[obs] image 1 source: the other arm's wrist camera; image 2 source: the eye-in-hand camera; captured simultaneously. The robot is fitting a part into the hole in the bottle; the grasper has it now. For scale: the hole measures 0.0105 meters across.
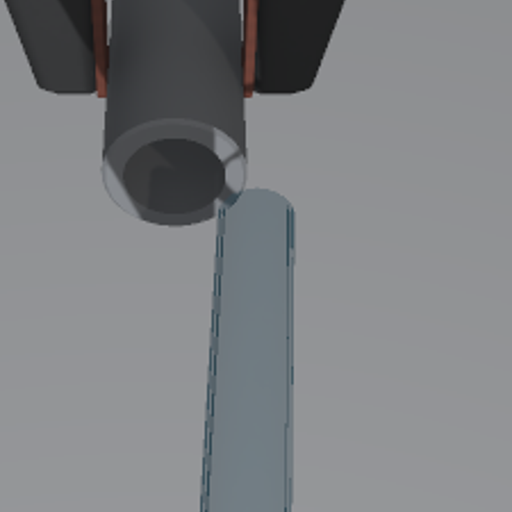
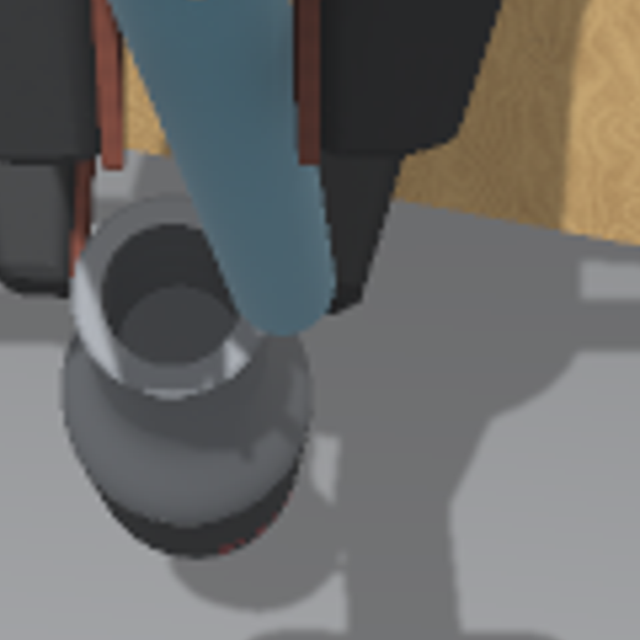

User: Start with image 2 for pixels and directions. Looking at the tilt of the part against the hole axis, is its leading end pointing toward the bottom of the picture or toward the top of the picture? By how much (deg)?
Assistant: 0°

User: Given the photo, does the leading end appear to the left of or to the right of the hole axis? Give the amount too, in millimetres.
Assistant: Right, 8.1 mm

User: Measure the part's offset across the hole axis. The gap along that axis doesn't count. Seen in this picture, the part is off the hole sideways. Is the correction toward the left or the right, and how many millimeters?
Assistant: Toward the left, 8.1 mm

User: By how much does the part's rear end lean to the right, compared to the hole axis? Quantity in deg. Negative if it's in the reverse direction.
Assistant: -3
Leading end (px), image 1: (256, 216)
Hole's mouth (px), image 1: (174, 177)
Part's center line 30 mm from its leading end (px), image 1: (247, 474)
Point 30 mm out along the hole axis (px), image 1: (172, 419)
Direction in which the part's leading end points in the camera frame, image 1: [0.06, -0.81, 0.59]
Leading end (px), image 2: (282, 282)
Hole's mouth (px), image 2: (171, 295)
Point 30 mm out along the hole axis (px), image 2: (160, 223)
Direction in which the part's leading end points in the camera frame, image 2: [0.05, -0.05, 1.00]
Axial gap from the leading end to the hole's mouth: 5.9 mm
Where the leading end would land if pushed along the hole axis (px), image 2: (281, 294)
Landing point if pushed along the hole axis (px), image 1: (254, 173)
